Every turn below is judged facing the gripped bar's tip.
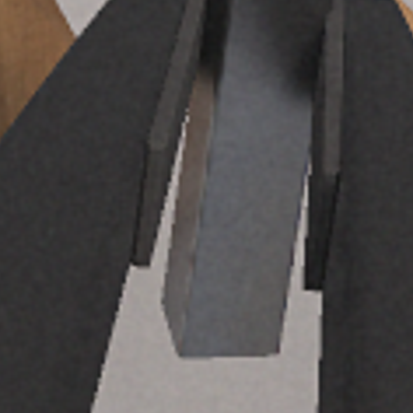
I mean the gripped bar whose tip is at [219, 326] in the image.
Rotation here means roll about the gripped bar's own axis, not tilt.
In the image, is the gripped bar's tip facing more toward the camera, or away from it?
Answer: Away
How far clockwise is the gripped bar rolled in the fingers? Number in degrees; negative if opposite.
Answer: 16
